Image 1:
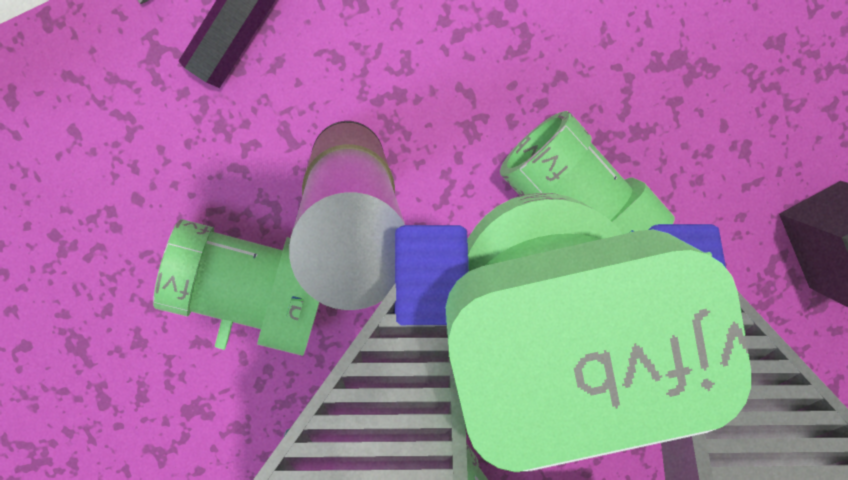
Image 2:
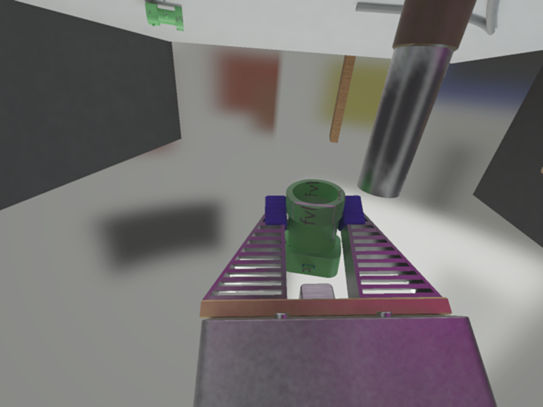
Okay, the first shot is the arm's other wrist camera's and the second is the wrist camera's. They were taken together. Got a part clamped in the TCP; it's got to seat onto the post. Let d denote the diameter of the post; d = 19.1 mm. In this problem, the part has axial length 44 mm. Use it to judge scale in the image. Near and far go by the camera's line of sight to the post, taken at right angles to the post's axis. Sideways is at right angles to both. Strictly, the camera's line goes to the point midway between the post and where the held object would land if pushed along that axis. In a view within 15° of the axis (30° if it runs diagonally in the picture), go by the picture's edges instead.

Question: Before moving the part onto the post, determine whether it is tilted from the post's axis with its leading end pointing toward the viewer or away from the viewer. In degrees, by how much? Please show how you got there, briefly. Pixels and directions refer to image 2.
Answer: Leading end at (315, 191)
30 mm back along its center line: (311, 242)
If it were straight, that would be at (305, 244)
The difference has a component of 3.6 px away from the viewer
At about 1.19 px/mm, that's 3.6 / 1.19 = 3.0 mm
Its rear end leans asin(3.0 / 30) = 6° that way, so its leading end points toward the viewer
Answer: 6° toward
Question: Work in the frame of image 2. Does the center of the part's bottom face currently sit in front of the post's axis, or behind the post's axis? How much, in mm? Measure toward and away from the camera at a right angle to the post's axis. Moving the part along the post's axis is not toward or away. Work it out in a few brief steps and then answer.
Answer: Image 2: leading end at (315, 191), post at (377, 188)
Image 1: leading end at (541, 274), post at (350, 252)
Let g be the gap along the axis, d the offset away from image 2's camera, and s the offset to the right in image 2
s ≈ -26.4 mm
In image 2 it looks 8.2 mm out along the axis: 0.94 g - 0.35 d - 0.04 s = 8.2
In image 1 it looks 4.6 mm out along the axis: 0.25 g - 0.9 d + 0.36 s = 4.6
Solving: g = 2.0 mm, d = -15.1 mm
Answer: 15.1 mm in front
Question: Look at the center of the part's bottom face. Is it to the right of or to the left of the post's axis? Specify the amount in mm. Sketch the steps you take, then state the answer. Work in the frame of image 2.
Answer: Leading end at (315, 191), post at (377, 188)
Gap along the axis ≈ 1.9 mm
Pushed straight on, it lands at (316, 188)
Its miss has a component of 60.1 px to the left
Scale that way ≈ 2.28 px/mm
Offset = 60.1 / 2.28 = 26.4 mm
Answer: 26.4 mm left
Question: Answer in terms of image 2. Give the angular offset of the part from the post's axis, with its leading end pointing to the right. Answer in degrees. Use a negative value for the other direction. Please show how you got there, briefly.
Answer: Leading end at (315, 191)
30 mm back along its center line: (311, 242)
If it were straight, that would be at (305, 244)
The difference has a component of 4.1 px to the right
At about 1.97 px/mm, that's 4.1 / 1.97 = 2.1 mm
Its rear end leans asin(2.1 / 30) = 4° that way, so its leading end points to the left
Answer: -4
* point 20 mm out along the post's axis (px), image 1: (351, 289)
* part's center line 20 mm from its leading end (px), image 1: (562, 306)
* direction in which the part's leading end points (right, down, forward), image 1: [0.01, -0.17, 0.99]
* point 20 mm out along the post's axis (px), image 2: (366, 224)
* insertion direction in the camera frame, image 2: [0.08, -0.88, -0.46]
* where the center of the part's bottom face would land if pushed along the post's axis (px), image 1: (538, 271)
